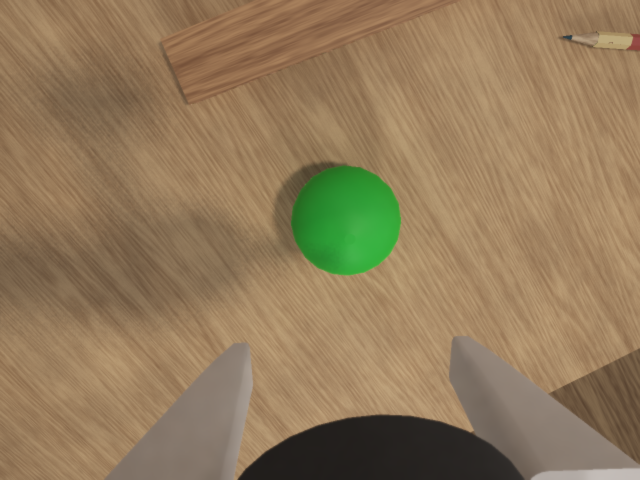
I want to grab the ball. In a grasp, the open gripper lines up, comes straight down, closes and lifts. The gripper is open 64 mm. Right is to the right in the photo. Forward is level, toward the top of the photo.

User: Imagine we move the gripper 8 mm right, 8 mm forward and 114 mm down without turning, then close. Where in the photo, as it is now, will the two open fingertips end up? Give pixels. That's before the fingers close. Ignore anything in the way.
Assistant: [289, 228] and [406, 224]

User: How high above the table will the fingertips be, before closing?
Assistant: 56 mm

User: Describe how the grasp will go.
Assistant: It slips out of the fingers as they lift.
